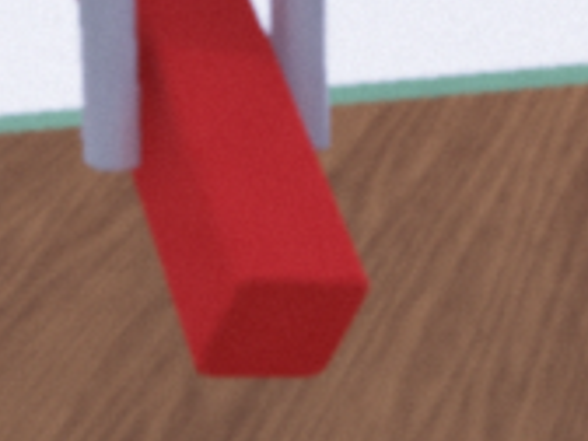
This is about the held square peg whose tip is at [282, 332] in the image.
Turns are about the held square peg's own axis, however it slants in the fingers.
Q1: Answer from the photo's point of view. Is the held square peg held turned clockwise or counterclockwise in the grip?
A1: clockwise
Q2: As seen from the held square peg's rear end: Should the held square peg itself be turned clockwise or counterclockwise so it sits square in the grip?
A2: clockwise
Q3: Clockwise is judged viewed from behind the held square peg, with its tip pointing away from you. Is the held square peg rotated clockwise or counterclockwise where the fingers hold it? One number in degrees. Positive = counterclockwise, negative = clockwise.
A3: 9
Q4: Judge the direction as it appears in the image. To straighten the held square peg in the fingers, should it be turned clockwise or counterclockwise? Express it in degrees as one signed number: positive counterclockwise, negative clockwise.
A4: 9
